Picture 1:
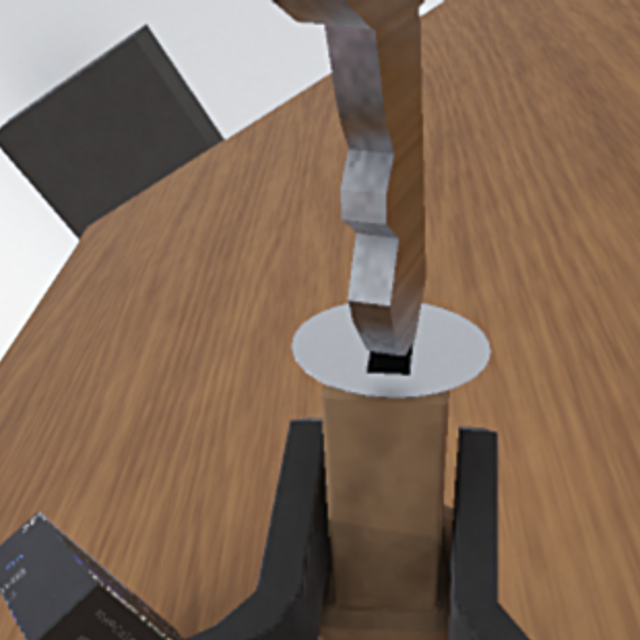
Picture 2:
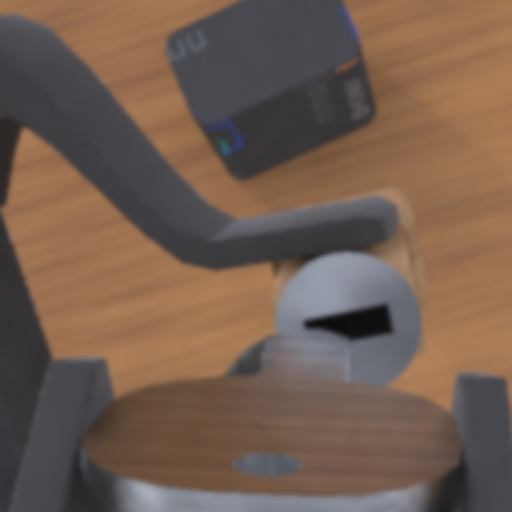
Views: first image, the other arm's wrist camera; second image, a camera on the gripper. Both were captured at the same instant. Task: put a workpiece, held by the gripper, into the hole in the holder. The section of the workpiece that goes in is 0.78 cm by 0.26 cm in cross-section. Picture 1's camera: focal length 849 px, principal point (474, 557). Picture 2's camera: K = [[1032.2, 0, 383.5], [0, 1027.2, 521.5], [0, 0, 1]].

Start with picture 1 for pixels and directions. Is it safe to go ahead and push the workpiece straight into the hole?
Not yet. Tilt the workpiece's back end 3° to the right, pivoting on its leading end. Roll it 14° anticlockwise, as seen from its back end. Shift the workpiece 3.9 mm further from the camera. Then guide it straight in.
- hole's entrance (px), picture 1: (392, 345)
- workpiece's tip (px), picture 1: (391, 344)
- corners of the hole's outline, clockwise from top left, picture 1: (376, 317), (416, 319), (410, 376), (365, 373)
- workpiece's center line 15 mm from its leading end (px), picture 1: (377, 88)
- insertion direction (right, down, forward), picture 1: [-0.07, 0.74, 0.67]
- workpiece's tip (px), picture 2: (308, 343)
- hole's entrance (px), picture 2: (348, 326)
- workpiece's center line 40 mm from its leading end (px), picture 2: (262, 511)
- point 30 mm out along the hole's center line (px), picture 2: (345, 446)
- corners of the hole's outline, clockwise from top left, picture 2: (302, 319), (388, 302), (394, 333), (309, 349)
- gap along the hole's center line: 2.2 mm
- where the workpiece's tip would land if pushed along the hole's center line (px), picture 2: (308, 336)
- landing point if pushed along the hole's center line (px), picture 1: (391, 373)
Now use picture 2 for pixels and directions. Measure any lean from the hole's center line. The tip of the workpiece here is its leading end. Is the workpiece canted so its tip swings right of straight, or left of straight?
Right
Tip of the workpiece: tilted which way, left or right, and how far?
2° to the right
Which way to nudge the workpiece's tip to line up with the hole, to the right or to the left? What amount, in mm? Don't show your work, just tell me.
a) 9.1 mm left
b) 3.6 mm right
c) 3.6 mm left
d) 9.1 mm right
b
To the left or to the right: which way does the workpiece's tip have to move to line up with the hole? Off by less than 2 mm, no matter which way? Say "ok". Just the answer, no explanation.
right
